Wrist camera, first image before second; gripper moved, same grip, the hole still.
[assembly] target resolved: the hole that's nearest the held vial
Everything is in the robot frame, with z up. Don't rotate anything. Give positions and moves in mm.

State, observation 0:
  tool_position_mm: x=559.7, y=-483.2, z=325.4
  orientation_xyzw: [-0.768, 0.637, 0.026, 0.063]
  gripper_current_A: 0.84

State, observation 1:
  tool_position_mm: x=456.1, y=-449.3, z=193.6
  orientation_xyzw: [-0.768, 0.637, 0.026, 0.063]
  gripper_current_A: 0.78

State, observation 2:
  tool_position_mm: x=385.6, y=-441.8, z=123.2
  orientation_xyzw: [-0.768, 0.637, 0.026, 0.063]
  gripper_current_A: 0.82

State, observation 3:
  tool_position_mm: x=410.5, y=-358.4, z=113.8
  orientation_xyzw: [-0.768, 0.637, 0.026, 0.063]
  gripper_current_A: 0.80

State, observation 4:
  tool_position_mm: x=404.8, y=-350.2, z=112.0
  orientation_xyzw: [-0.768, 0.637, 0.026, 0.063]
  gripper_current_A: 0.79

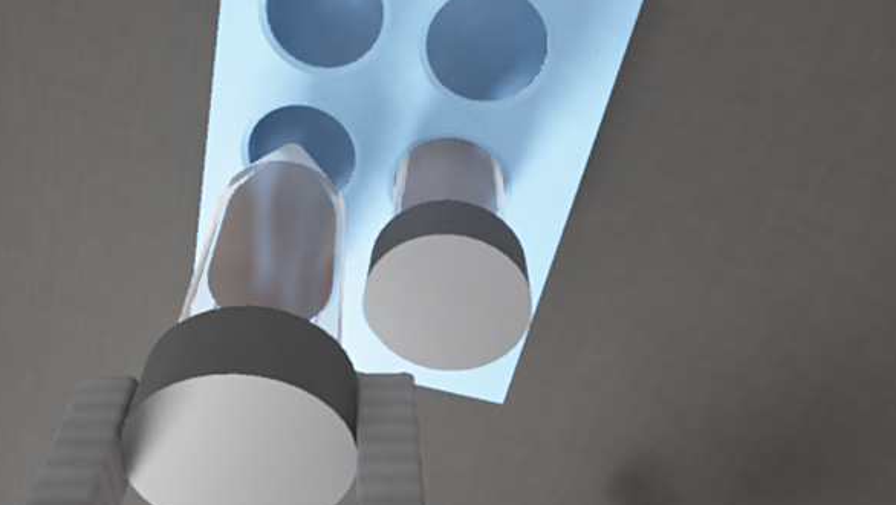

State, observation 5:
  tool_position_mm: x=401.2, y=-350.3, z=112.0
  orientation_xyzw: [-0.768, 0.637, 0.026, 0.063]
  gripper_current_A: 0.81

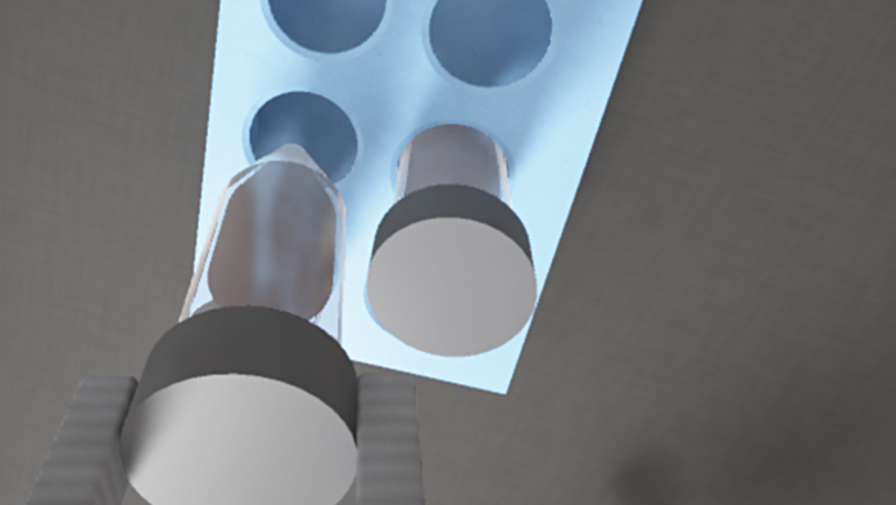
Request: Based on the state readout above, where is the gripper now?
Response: x=401.2, y=-350.3, z=112.0
